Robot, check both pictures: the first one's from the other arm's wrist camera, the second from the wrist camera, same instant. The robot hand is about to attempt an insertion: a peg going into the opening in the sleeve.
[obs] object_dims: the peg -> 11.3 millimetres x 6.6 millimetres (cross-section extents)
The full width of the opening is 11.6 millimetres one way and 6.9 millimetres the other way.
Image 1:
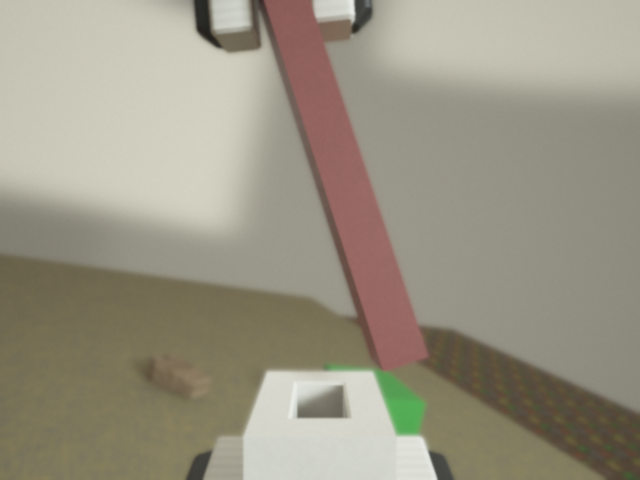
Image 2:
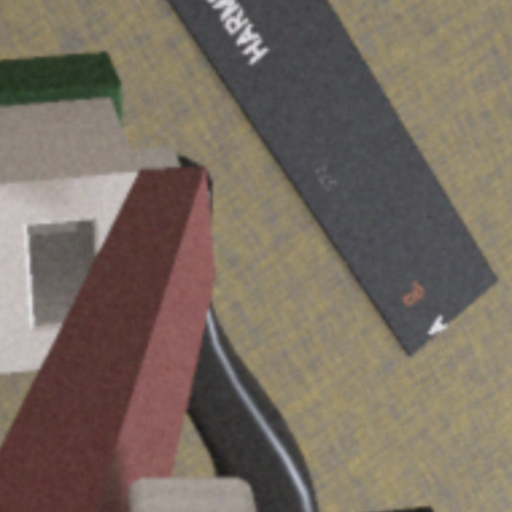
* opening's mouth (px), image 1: x=320, y=398
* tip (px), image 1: x=397, y=357
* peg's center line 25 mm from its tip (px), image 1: x=345, y=200
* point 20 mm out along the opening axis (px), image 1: x=320, y=249
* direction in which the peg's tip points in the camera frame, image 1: [0.30, 0.95, -0.10]
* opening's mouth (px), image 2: x=63, y=274
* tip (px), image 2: x=177, y=222
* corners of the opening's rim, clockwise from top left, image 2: x=27, y=226, x=93, y=220, x=98, y=321, x=34, y=328
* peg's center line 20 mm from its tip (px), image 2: x=149, y=303
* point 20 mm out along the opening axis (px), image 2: x=86, y=388
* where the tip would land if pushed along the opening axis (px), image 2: x=171, y=207
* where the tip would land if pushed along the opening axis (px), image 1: x=397, y=380

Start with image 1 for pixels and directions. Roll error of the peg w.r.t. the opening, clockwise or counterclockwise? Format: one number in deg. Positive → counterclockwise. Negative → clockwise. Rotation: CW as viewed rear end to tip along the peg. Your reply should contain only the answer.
3.4

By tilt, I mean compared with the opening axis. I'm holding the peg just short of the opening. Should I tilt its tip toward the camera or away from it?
Away from the camera.

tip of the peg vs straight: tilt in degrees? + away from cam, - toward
-5.9°

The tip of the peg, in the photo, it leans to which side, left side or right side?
right

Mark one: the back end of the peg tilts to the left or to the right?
left

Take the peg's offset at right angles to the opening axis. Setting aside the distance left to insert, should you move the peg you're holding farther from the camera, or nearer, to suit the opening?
Nearer

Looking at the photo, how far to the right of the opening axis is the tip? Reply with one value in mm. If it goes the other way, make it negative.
10.9

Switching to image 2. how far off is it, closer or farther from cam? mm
closer, 3.7 mm

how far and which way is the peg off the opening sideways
12.7 mm right

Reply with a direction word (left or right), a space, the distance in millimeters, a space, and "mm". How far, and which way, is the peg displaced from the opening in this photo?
right 12.7 mm
